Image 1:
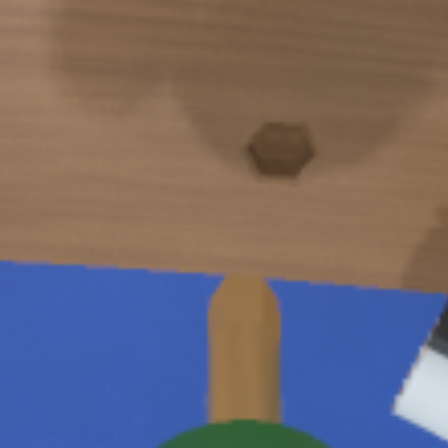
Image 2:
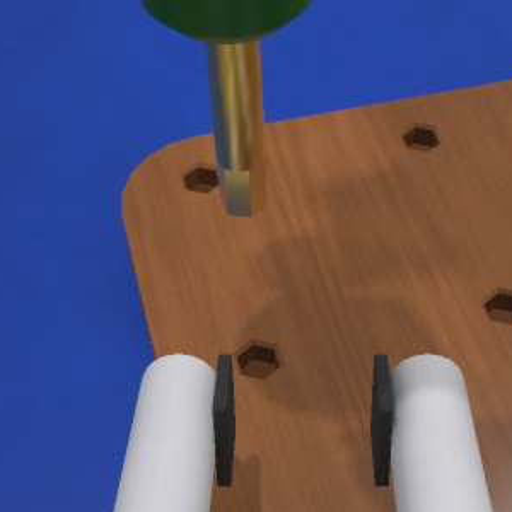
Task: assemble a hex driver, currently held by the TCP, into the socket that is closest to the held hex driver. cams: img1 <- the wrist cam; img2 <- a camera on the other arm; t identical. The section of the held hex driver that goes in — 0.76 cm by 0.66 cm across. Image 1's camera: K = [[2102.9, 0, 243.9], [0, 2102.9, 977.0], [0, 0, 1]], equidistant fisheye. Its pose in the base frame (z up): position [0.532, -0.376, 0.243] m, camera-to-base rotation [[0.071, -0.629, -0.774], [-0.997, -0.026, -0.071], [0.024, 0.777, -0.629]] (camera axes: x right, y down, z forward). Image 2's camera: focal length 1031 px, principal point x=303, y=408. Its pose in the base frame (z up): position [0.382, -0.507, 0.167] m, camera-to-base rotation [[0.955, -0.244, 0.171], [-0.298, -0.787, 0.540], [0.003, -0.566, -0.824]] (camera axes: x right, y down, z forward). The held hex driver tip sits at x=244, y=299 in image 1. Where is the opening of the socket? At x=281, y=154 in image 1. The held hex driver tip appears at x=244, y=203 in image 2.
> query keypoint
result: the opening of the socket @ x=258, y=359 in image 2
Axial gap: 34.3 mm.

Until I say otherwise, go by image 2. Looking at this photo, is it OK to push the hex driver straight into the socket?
Not yet. Twist the hex driver 6° clockwise, as seen from its back end. Shift the hex driver 0.8 mm to the right and 5.3 mm toward the viewer. Then slide it straight in.
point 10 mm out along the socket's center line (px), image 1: x=284, y=194
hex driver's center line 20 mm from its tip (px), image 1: x=244, y=405
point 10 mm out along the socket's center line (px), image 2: x=256, y=325
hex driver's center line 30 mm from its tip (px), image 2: x=232, y=40
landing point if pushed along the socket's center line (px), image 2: x=252, y=337
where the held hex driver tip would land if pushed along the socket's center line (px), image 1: x=237, y=149
